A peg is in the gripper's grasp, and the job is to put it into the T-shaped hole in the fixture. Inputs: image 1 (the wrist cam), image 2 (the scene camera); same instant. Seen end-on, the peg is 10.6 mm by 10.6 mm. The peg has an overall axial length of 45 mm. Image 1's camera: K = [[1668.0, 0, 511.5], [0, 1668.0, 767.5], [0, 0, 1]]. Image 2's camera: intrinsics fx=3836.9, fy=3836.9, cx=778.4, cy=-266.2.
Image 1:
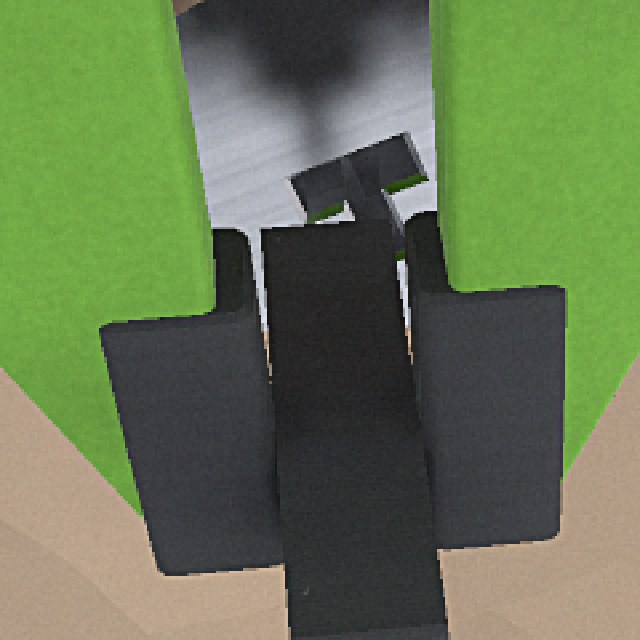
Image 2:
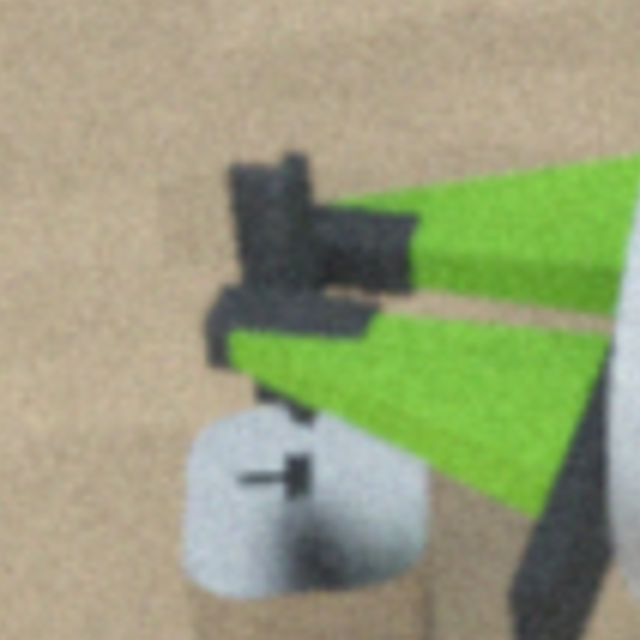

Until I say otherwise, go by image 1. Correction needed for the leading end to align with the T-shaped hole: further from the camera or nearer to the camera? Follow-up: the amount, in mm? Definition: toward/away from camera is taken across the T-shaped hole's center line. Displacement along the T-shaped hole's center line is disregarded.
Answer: 2.2 mm further

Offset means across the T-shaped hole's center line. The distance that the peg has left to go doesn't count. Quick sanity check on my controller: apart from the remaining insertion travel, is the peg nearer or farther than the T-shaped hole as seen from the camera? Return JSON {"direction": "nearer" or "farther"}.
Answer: {"direction": "nearer"}
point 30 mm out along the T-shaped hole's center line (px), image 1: [397, 440]
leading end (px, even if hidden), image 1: [330, 270]
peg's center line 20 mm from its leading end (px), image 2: [278, 300]
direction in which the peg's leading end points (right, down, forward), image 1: [-0.13, -0.81, 0.57]
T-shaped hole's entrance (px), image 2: [274, 474]
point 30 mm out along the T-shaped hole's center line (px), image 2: [260, 319]
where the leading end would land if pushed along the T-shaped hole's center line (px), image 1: [323, 193]
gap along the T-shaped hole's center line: 11.0 mm

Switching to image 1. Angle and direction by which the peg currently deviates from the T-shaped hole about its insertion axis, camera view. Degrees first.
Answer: 18° clockwise

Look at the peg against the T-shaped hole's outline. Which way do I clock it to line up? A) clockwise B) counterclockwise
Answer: B
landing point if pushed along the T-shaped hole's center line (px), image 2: [296, 459]
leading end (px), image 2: [291, 404]
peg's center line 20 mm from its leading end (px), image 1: [348, 437]
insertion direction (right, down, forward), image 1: [-0.12, -0.80, 0.59]

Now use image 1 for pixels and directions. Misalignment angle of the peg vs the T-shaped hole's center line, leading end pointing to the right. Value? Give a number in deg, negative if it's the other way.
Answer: 0
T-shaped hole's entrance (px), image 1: [369, 211]

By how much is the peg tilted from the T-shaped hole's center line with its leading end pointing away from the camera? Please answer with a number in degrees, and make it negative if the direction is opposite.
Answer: -2

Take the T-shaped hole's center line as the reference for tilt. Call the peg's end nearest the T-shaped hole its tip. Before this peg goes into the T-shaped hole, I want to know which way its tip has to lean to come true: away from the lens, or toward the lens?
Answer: Away from the lens
